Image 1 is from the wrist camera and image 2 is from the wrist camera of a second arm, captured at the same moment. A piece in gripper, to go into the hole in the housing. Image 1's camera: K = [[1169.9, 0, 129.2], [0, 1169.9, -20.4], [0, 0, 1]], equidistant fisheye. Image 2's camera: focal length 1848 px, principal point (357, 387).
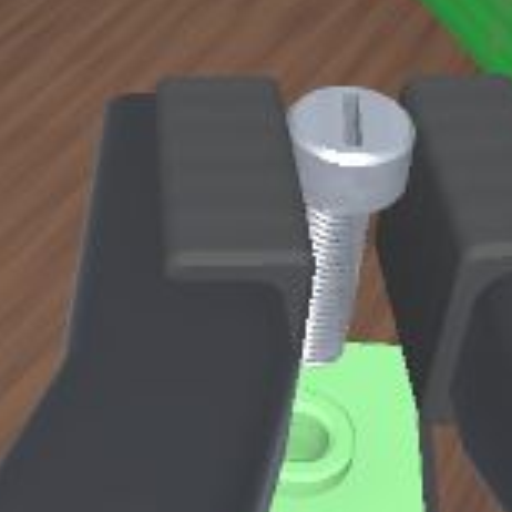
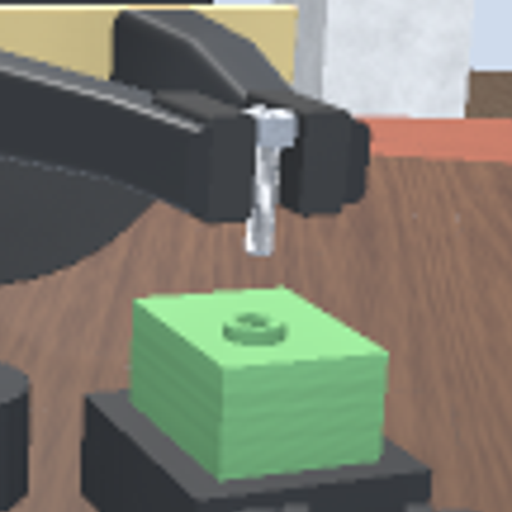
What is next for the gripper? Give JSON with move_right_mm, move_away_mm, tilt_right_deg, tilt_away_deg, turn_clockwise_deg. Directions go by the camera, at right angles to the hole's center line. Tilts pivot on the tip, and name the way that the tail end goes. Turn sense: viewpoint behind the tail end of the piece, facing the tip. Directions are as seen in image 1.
{"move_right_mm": 0.0, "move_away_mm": 0.2, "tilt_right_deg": 1, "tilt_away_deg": -1, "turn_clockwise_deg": 0}
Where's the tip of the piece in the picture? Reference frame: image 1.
(315, 347)
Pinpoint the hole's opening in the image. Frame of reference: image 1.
(298, 431)
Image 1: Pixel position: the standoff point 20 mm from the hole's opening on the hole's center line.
(338, 234)
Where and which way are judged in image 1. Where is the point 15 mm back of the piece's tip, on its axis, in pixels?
(343, 176)
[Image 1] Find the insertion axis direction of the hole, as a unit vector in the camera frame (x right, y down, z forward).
[-0.03, 0.86, 0.50]
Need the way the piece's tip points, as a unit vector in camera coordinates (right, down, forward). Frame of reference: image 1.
[-0.01, 0.87, 0.49]
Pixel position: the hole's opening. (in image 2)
(254, 319)
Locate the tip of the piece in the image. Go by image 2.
(258, 252)
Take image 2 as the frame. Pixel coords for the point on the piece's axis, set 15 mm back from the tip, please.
(266, 144)
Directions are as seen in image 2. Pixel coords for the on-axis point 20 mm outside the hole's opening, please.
(262, 178)
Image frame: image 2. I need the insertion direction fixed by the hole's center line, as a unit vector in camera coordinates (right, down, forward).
[-0.07, 0.94, 0.32]
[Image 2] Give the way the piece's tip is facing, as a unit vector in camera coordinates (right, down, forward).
[-0.09, 0.94, 0.32]
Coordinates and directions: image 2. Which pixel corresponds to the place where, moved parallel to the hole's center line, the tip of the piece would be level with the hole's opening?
(254, 319)
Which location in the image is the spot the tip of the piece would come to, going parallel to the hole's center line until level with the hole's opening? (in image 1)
(297, 433)
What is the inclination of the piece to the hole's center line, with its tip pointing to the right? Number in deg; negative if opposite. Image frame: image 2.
-1
